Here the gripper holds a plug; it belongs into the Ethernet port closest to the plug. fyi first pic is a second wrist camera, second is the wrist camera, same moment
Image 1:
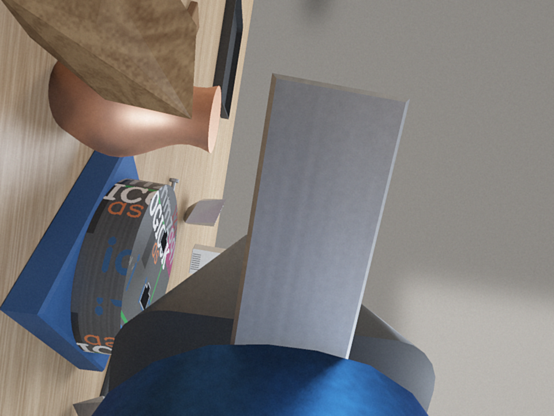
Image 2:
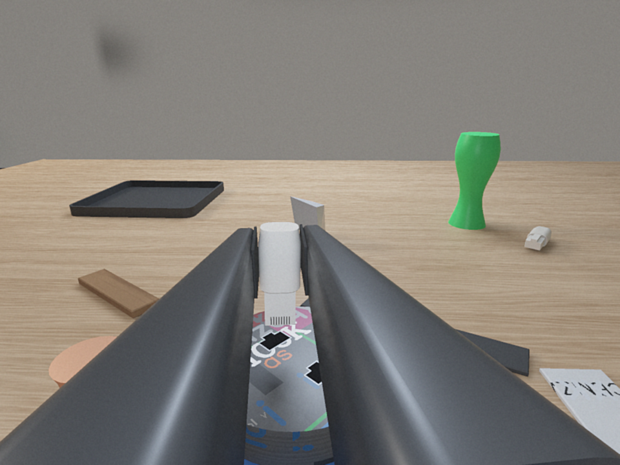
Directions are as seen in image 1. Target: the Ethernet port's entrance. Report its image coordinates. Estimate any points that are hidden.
[163, 242]
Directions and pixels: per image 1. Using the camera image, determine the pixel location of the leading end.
[191, 258]
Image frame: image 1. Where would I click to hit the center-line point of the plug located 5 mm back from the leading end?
[203, 260]
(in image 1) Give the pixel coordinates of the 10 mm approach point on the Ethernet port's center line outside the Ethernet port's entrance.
[185, 245]
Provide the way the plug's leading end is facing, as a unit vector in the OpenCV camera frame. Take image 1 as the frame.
[-0.98, -0.18, -0.10]
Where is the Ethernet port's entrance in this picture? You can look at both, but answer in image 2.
[275, 340]
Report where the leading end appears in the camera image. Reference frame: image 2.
[280, 320]
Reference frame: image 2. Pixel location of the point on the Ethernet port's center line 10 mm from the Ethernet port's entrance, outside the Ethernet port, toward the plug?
[274, 320]
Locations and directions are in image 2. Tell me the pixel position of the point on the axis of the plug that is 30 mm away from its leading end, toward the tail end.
[279, 250]
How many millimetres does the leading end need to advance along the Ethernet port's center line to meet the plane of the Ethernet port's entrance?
15.0 mm
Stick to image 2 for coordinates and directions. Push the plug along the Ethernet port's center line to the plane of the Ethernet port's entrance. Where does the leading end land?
[281, 352]
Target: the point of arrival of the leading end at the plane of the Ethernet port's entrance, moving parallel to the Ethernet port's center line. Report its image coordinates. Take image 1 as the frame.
[158, 253]
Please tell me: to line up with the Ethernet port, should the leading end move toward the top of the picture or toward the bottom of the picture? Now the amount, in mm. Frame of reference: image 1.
Up, 5.3 mm
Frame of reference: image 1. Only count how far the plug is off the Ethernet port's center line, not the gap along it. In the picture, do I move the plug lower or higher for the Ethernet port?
Move it higher in the picture.
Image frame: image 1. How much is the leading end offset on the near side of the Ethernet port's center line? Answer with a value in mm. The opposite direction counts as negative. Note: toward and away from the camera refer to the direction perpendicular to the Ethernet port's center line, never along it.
6.7
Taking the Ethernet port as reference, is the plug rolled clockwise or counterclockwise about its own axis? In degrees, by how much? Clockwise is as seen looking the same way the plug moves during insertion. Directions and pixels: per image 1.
Clockwise, 40°
